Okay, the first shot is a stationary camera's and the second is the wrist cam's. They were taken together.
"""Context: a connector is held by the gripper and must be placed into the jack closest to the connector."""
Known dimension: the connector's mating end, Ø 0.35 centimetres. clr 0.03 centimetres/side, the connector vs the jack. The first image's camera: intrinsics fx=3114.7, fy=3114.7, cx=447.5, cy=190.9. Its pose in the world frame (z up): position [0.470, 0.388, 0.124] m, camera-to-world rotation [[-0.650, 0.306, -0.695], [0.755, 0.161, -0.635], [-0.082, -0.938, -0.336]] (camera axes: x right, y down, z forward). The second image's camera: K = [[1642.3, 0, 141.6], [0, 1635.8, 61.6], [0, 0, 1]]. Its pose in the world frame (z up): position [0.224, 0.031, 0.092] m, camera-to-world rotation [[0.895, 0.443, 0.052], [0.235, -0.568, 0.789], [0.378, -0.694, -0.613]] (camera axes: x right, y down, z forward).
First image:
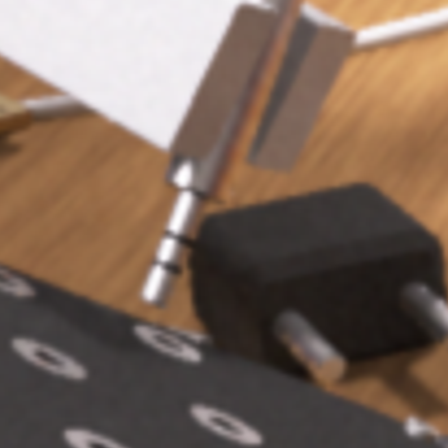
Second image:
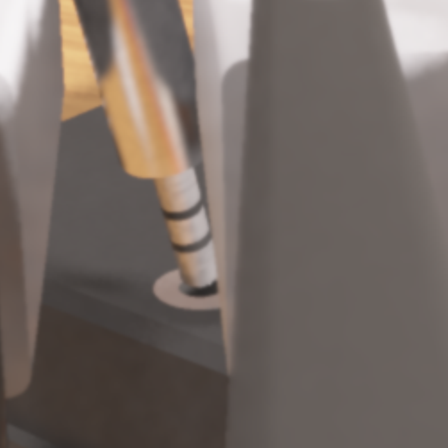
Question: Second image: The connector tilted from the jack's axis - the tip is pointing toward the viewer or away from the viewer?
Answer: Away
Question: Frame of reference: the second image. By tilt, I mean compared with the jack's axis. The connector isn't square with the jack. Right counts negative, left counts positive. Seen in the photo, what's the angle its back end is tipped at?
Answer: 11°
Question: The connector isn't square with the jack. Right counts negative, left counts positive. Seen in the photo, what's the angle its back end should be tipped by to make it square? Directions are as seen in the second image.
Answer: -11°
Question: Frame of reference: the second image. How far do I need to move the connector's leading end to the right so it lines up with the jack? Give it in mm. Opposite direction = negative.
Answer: -0.1
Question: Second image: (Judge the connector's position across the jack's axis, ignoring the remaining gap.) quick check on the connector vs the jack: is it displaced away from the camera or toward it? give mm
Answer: toward the camera, 3.9 mm
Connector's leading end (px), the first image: [153, 305]
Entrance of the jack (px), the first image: [167, 343]
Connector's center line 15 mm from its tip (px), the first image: [198, 184]
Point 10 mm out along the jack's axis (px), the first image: [205, 267]
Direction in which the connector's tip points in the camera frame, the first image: [-0.34, 0.93, -0.13]
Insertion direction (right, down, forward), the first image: [-0.44, 0.89, 0.13]
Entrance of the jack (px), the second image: [200, 287]
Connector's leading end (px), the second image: [201, 277]
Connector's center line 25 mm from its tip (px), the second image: [136, 37]
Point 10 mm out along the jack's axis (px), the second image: [197, 185]
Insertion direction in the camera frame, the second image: [0.04, 0.95, 0.32]
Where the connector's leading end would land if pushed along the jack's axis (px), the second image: [202, 307]
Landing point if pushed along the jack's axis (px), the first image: [142, 327]
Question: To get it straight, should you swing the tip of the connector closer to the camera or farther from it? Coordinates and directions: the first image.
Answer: farther
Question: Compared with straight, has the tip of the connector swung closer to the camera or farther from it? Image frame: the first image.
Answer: closer
